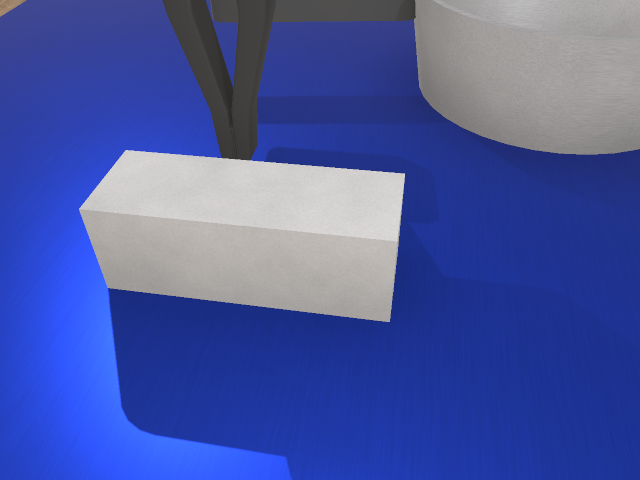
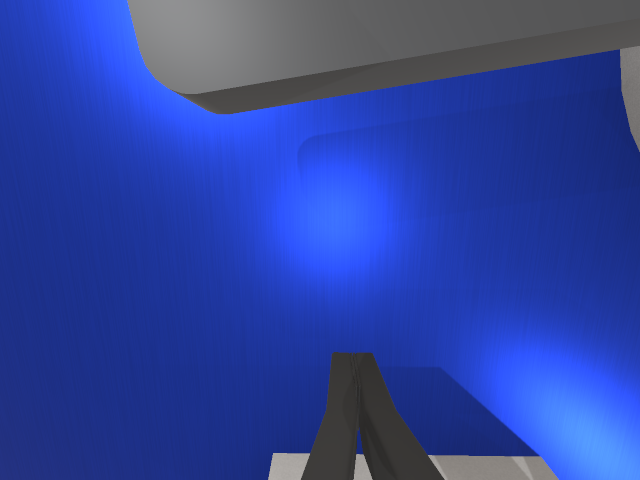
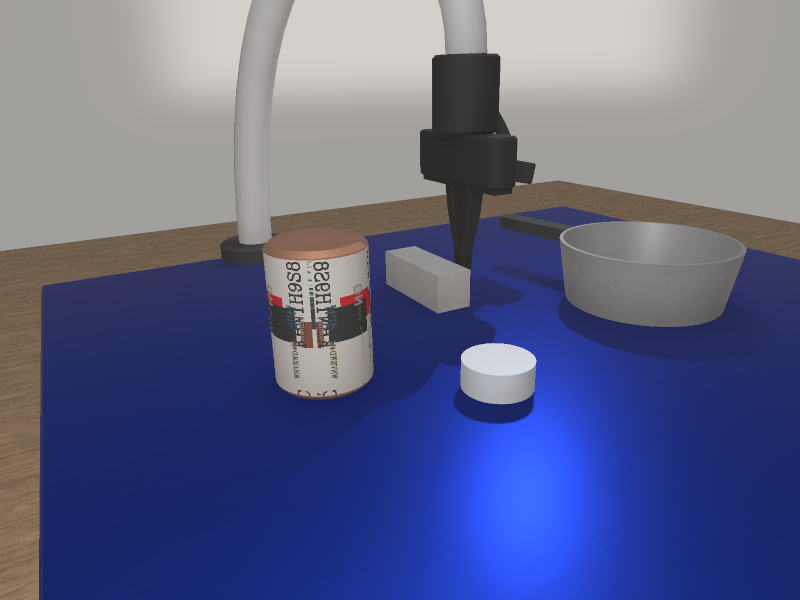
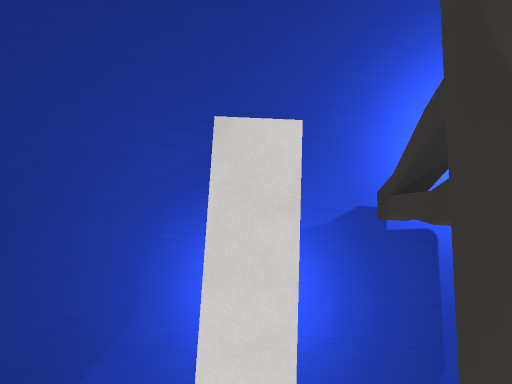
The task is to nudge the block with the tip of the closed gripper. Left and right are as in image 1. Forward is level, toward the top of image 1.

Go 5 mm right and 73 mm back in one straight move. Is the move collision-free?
No.
